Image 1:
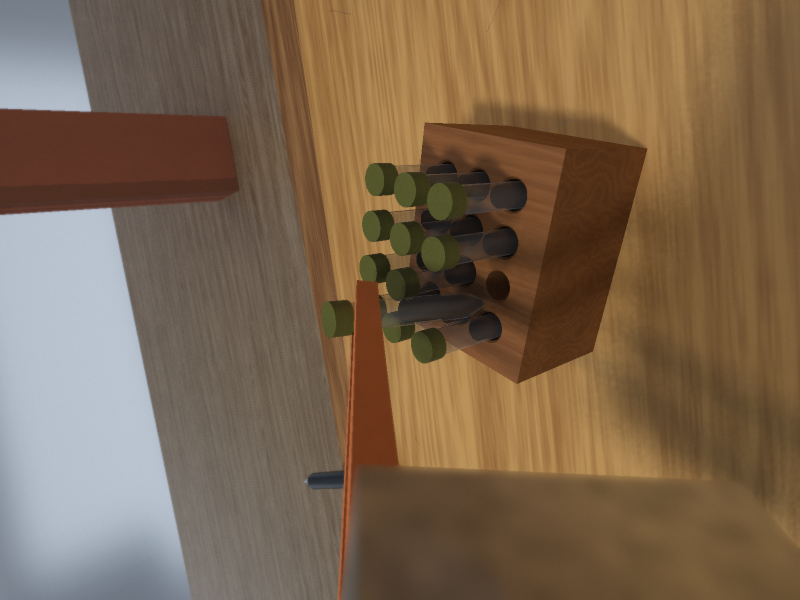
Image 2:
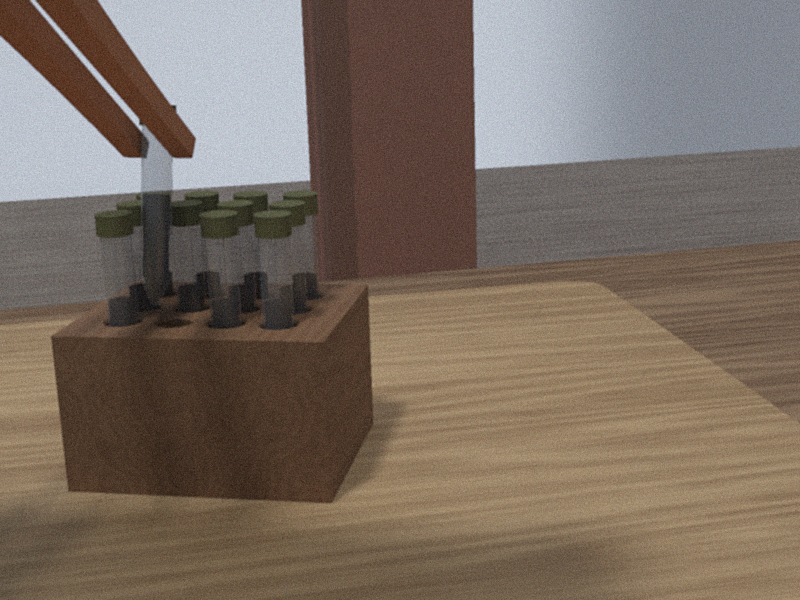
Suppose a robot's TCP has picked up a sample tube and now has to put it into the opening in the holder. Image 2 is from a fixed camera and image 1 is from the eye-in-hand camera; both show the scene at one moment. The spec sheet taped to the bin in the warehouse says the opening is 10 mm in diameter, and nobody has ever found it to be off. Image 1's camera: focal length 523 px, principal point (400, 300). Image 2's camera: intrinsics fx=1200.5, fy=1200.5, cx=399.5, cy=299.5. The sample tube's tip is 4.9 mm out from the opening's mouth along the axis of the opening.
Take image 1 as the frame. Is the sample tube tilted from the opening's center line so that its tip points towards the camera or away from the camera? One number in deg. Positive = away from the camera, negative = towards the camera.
-6

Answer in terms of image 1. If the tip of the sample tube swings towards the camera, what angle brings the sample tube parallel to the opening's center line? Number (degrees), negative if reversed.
-6

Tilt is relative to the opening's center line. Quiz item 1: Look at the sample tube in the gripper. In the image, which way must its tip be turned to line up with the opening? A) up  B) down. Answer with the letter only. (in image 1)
A

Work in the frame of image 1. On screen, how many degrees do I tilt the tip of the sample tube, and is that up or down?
7°, up

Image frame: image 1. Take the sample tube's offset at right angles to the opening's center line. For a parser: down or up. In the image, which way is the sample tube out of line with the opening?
down

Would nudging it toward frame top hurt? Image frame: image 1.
No

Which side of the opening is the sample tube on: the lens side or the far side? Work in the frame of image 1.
the far side

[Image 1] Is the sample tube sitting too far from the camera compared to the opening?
Yes

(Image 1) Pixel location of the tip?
(483, 302)

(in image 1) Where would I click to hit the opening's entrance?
(496, 285)

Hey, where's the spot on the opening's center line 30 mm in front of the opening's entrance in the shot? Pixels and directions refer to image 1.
(427, 302)

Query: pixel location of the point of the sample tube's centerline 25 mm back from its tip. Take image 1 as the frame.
(418, 309)

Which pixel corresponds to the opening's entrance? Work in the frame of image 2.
(174, 322)

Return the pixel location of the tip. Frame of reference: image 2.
(155, 304)

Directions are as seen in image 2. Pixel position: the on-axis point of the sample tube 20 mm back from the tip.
(156, 231)

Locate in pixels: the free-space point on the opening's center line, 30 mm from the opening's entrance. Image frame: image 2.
(165, 214)

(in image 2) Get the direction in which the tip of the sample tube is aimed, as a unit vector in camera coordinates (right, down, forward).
[-0.04, 0.99, 0.13]

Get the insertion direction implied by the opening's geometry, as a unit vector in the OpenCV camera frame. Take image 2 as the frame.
[0.03, 0.96, 0.26]

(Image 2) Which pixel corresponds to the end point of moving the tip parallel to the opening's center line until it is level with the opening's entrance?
(156, 321)

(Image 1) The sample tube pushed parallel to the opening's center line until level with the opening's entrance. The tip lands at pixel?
(493, 300)

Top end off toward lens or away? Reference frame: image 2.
away

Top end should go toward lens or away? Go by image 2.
toward

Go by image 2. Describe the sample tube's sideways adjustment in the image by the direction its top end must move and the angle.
Left, 6°

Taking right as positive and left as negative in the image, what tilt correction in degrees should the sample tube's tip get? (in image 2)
6°
